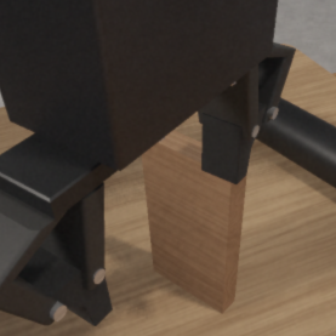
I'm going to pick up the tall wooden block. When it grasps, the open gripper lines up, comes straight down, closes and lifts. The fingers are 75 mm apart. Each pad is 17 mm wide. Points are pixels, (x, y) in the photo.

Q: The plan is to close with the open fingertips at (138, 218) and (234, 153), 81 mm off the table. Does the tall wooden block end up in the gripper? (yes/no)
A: yes
